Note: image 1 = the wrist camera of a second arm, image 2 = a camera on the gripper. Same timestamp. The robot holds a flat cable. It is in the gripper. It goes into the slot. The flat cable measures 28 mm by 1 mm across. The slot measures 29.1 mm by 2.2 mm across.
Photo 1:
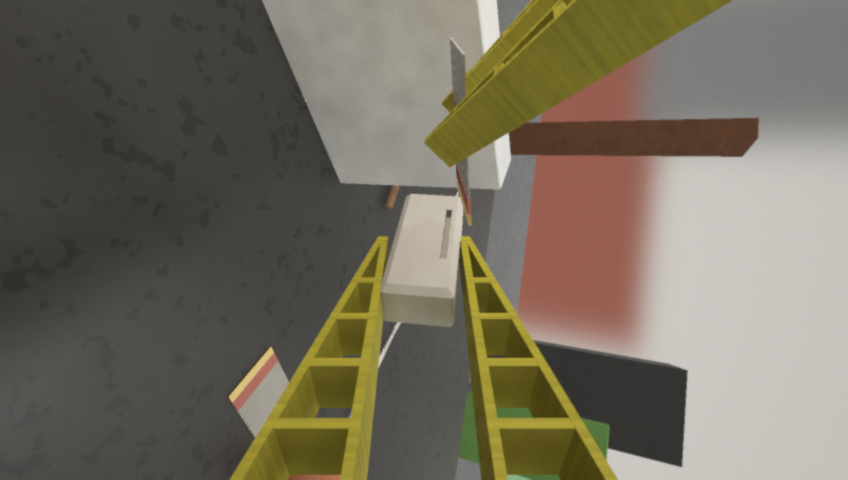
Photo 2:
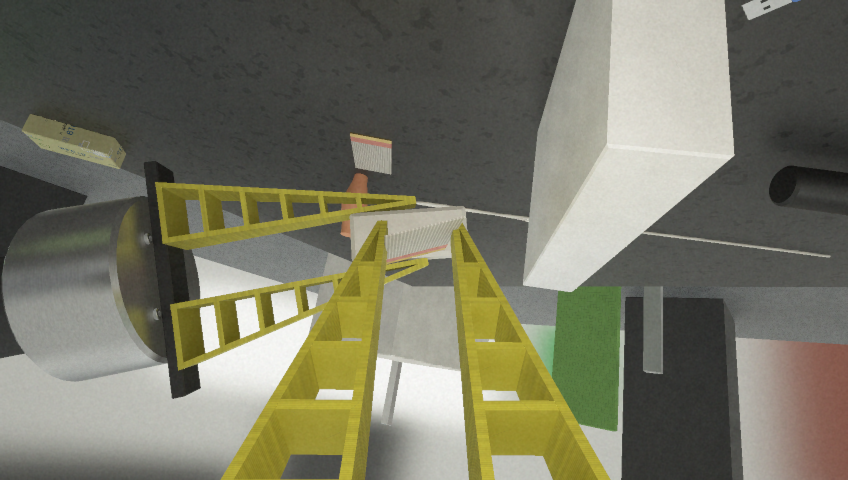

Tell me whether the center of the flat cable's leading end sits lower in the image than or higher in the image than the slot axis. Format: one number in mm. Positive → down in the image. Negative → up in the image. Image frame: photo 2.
+5.8
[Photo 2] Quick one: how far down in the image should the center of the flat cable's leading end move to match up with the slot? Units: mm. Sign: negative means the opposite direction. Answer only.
-5.8
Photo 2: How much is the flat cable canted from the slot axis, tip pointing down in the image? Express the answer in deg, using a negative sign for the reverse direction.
+5
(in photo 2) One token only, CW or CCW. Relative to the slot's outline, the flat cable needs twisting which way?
CW
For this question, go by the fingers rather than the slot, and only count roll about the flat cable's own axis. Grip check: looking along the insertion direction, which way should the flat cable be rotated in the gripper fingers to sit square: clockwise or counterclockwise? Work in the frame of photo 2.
Clockwise
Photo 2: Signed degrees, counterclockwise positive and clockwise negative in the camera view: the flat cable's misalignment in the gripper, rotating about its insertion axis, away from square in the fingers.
16°
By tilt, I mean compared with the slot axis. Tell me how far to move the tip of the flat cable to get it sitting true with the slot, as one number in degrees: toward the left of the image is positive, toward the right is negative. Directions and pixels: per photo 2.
-4°
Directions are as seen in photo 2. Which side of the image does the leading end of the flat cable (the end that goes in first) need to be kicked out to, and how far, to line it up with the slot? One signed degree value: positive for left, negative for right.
-4°
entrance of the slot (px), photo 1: (446, 231)
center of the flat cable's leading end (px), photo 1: (463, 204)
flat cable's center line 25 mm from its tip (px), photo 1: (460, 134)
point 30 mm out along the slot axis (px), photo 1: (448, 158)
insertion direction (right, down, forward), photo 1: [0.01, 0.78, 0.63]
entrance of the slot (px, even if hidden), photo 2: (414, 246)
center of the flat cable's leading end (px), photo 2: (414, 255)
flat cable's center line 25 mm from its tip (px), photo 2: (419, 243)
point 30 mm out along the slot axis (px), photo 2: (414, 237)
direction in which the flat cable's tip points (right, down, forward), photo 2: [-0.09, 0.23, 0.97]
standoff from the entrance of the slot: 12.8 mm
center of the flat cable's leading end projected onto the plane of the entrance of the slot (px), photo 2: (414, 258)
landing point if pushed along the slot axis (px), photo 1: (461, 233)
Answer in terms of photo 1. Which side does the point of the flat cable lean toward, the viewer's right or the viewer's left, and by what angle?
The viewer's right, 5°
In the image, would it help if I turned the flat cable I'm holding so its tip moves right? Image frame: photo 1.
No
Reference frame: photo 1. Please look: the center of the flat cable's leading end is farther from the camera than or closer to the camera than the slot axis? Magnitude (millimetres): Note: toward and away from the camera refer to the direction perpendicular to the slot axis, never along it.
0.6 mm closer
